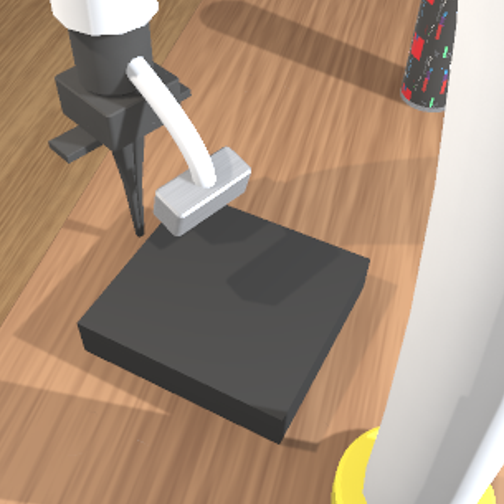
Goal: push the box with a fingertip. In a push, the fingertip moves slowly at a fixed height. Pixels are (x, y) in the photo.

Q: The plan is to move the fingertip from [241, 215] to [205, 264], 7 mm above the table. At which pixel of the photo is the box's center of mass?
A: [229, 304]

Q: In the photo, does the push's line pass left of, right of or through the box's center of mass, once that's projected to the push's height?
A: Left of it

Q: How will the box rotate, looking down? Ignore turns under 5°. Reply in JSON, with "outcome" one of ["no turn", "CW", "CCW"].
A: {"outcome": "CCW"}
